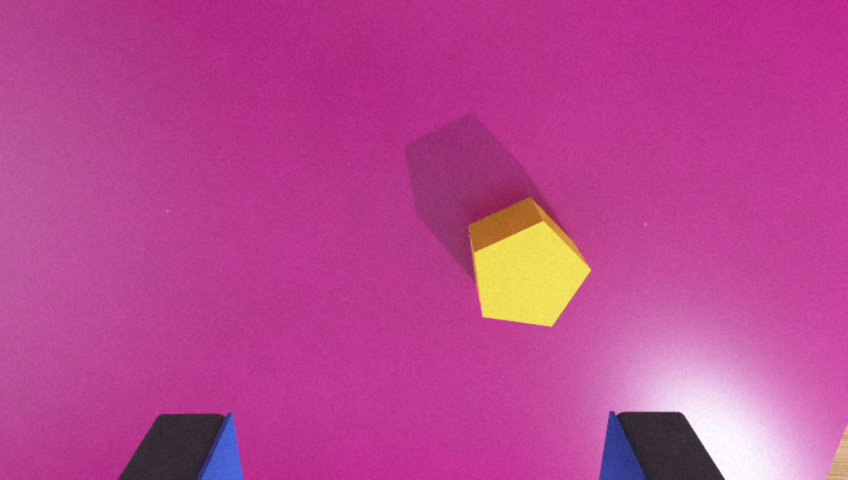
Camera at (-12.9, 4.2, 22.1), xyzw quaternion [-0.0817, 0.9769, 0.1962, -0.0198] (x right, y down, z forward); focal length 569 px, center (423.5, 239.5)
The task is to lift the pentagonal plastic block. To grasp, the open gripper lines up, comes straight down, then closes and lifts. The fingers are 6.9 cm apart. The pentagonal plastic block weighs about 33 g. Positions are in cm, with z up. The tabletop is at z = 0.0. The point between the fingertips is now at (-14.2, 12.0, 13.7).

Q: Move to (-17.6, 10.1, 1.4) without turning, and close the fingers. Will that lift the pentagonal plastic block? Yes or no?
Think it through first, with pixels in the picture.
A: Open fingertips: (424, 189) and (606, 188)
Their height above the table: 1.4 cm
Way in: clear.
The fingers overlap it by 1.4 cm from their tips.
They meet a corner or a slope.
That's too steep for friction to hold.
Answer: No

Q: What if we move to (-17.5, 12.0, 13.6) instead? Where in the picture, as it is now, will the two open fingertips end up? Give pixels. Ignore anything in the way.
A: (408, 472) and (760, 470)

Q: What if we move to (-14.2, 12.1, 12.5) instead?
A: (254, 414) and (583, 412)
